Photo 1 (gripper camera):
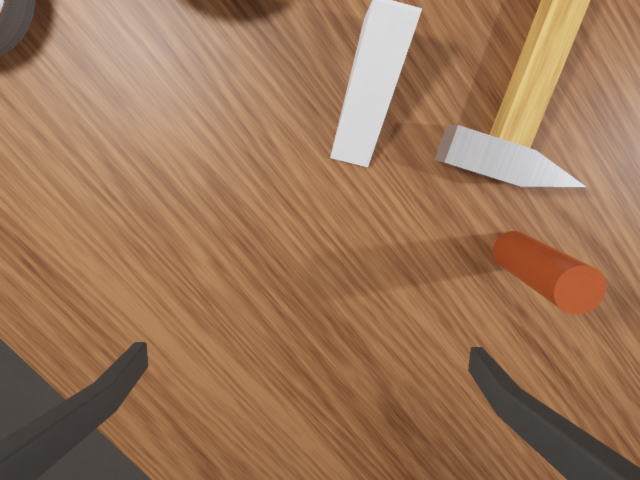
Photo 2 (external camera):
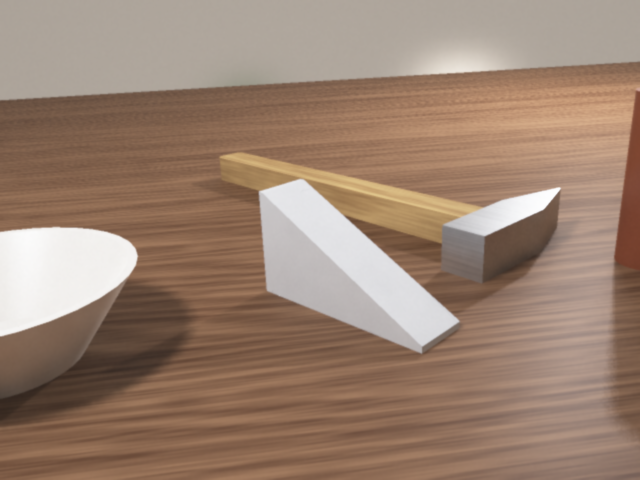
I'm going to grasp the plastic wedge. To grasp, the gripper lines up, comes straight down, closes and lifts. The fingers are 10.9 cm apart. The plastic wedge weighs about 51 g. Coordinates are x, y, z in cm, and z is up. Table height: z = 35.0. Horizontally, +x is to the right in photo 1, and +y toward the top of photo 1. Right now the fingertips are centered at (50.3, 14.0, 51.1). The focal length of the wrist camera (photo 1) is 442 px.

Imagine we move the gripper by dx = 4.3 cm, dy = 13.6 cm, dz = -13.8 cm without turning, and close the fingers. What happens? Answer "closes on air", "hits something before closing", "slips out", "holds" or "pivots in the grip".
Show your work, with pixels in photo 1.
Open fingertips: (290, 17) and (480, 23)
Their height above the table: 2.3 cm
Way in: clear.
The fingers overlap it by 2.5 cm from their tips.
Width at the pads: 2.6 cm
Once gripped, the pads press on it about 5° from head-on.
Weight: about 51 g
Center of mass: (374, 71), 2.8 cm horizontally from the middle of where it's gripped
The pads can hold that.
Answer: holds

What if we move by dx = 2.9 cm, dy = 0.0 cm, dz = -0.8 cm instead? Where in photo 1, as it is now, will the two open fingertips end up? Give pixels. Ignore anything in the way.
(238, 343) and (541, 347)

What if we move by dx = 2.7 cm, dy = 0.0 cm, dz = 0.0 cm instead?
(226, 354) and (546, 359)

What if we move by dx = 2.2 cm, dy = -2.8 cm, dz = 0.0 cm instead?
(218, 427) and (524, 430)

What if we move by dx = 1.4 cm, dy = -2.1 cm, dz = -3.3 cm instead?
(214, 361) and (471, 365)

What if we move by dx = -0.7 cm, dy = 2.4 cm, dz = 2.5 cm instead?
(76, 321) and (480, 327)

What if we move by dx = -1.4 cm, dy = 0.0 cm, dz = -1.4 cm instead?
(124, 336) and (420, 341)

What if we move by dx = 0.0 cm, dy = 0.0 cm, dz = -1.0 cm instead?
(157, 342) and (460, 346)
